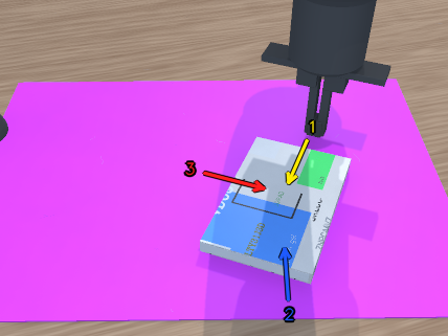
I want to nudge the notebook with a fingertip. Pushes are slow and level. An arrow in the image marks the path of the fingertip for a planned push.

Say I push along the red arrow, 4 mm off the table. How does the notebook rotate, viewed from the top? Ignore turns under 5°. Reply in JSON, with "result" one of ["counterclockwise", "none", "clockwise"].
{"result": "clockwise"}
